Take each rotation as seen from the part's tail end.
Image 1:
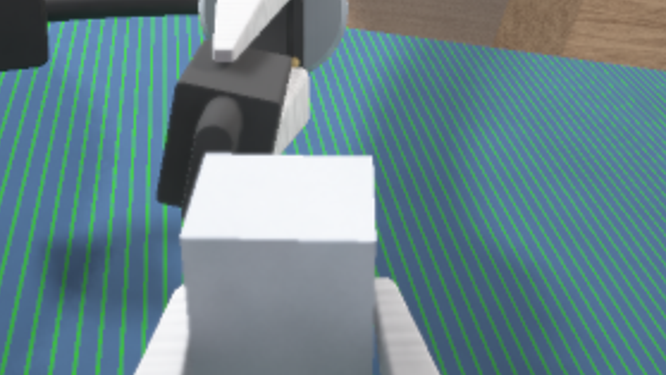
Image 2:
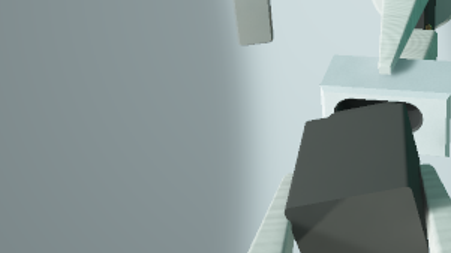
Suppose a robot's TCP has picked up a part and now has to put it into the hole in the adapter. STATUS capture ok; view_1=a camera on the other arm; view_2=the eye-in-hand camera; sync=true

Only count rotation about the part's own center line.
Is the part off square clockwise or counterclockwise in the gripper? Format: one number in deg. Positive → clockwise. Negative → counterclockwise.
-12
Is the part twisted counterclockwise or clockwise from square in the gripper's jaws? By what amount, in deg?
12° counterclockwise
